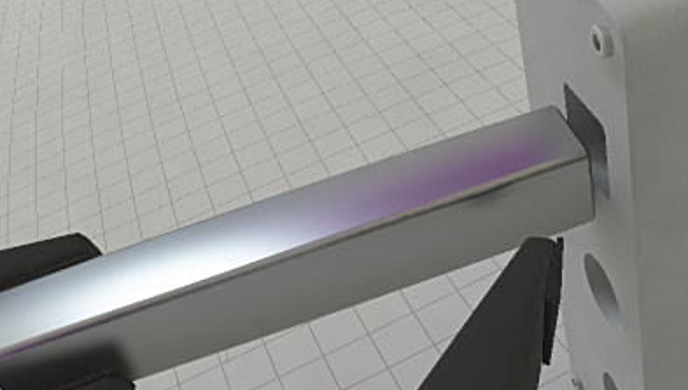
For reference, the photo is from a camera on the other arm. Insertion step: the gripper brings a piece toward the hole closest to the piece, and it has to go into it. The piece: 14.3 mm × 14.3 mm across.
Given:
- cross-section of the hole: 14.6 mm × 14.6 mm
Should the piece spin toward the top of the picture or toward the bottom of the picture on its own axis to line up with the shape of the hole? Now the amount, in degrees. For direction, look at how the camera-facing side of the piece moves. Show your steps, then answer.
Across its tip, its midline runs from (572, 128) to (579, 192)
Matched to the hole, that would run from (572, 127) to (579, 192)
So it's rolled about 1° toward the bottom of the picture
Answer: 1 degree up

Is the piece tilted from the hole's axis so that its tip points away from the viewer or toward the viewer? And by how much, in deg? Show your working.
If it were straight, the piece would be seen about 74° from end-on
It's seen about 75° from end-on
Its rear end leans 75 - 74 = 1° away from the viewer, so its tip points toward the viewer
Answer: 1 degree toward

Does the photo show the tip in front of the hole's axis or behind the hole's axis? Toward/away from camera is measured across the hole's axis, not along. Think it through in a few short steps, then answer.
Tip at (575, 161), hole at (586, 141)
Gap along the axis ≈ 2.0 mm
Pushed straight in, it lands at (587, 157)
Its miss has a component of 4.5 px away from the viewer
Scale that way ≈ 1.92 px/mm
Offset = 4.5 / 1.92 = 2.3 mm
Answer: behind

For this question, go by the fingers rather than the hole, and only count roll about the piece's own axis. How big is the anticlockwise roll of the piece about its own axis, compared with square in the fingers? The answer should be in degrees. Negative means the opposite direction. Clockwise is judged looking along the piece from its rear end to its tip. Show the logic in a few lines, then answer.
Across its tip, its midline runs from (572, 128) to (579, 192)
Square in the fingers, that would run from (579, 140) to (572, 180)
So it's rolled about 23° anticlockwise
Answer: 23

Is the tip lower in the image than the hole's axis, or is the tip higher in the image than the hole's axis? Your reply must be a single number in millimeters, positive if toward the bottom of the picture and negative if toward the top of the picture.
2.4

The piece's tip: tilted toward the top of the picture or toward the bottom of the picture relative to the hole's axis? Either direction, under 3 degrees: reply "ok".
ok
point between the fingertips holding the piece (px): (110, 320)
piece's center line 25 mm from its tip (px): (422, 213)
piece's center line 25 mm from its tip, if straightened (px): (424, 216)
